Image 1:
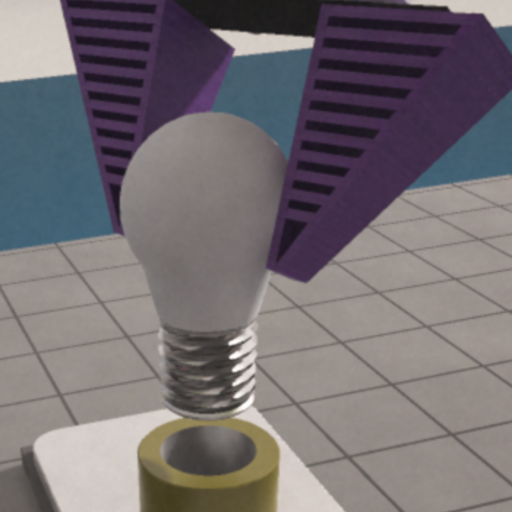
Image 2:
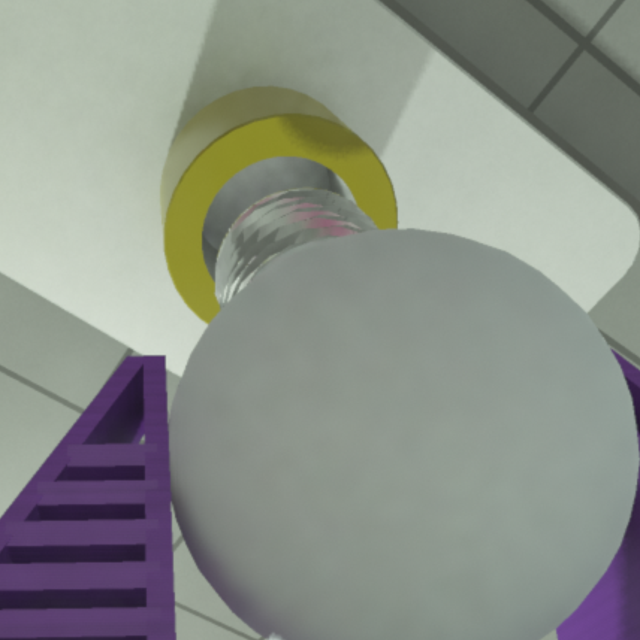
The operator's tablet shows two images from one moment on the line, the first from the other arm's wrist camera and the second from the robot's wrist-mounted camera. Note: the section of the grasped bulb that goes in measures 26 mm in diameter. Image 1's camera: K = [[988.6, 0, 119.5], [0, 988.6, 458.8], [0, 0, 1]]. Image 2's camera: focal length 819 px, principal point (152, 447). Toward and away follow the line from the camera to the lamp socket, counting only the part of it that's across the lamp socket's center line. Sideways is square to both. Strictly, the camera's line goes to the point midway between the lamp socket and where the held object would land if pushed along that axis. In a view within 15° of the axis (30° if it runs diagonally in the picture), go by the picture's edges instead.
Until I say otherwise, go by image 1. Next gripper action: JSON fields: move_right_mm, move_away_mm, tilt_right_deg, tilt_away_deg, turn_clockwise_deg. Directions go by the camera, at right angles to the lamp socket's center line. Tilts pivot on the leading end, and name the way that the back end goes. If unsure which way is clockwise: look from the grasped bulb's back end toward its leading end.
{"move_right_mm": 0.2, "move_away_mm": 0.2, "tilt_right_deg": 0, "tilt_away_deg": 0, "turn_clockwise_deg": 0}
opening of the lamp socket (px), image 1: (208, 449)
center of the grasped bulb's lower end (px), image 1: (207, 399)
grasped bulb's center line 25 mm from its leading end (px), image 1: (207, 313)
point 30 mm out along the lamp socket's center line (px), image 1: (208, 352)
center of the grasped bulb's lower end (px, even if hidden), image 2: (296, 268)
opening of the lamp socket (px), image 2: (280, 238)
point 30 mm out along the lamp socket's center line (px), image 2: (312, 304)
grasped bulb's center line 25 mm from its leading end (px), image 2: (328, 335)
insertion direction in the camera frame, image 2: [-0.01, -0.53, 0.85]
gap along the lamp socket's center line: 16.3 mm
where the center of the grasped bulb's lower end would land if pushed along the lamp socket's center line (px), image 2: (280, 236)
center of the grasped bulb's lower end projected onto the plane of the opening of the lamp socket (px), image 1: (207, 450)
